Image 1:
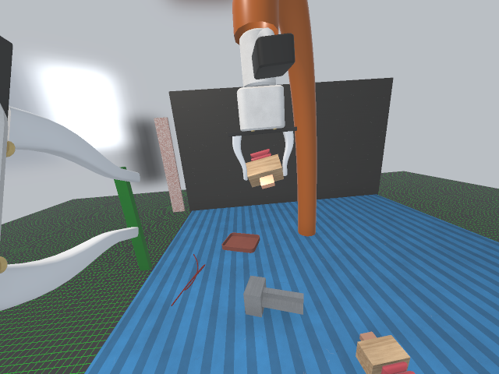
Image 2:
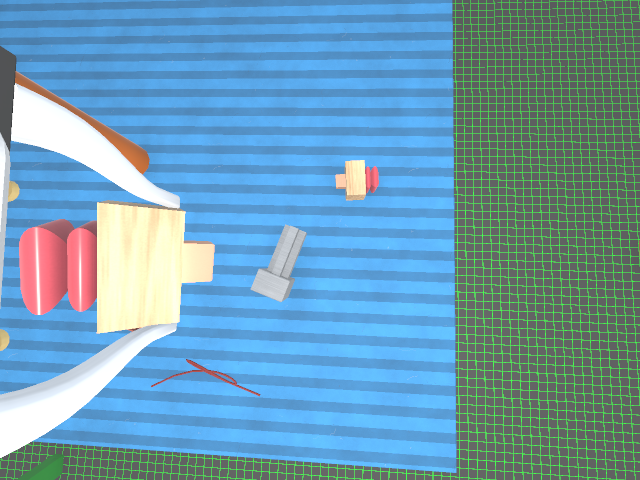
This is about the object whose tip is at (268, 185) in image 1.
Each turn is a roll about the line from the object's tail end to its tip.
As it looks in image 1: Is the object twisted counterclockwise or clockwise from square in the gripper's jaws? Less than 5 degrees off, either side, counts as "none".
counterclockwise

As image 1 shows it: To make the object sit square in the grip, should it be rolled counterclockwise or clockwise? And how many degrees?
clockwise, 14 degrees

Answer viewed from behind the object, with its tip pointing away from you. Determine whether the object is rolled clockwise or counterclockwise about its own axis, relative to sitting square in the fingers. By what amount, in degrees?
clockwise, 14 degrees
